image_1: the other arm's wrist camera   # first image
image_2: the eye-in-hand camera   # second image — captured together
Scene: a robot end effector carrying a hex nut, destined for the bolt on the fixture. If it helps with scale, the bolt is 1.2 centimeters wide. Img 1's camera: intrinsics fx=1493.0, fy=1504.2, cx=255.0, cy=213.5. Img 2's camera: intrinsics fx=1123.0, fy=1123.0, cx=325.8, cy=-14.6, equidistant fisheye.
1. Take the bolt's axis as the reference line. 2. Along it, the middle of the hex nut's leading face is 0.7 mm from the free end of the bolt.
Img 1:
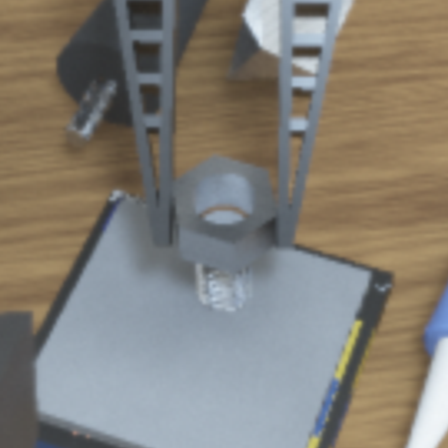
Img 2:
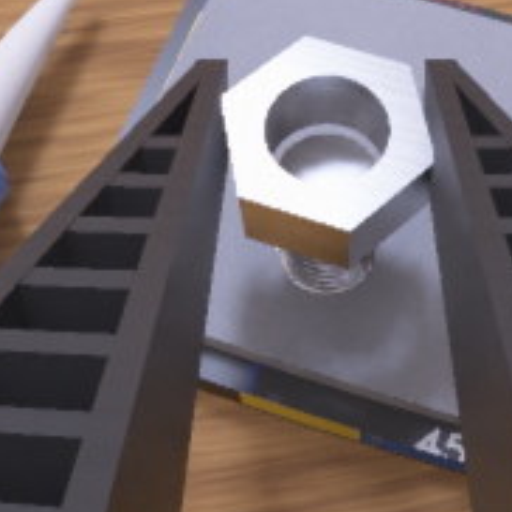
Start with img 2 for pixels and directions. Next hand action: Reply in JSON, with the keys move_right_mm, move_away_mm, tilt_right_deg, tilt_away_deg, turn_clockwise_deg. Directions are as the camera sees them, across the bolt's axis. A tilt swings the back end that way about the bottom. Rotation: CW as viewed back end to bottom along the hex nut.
{"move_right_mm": 0.0, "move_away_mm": -0.1, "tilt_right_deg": 0, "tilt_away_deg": 0, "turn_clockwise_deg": 0}
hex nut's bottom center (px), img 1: x=224, y=230
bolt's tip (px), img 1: x=224, y=232
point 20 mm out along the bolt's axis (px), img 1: x=224, y=167
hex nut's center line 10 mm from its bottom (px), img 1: x=224, y=198
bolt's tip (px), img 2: x=326, y=179
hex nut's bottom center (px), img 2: x=326, y=175
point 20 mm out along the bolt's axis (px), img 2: x=326, y=80
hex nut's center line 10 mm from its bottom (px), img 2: x=326, y=129
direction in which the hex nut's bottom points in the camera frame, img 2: [0.00, 0.59, 0.80]
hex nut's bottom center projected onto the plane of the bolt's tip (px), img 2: x=326, y=178
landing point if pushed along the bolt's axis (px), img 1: x=224, y=232
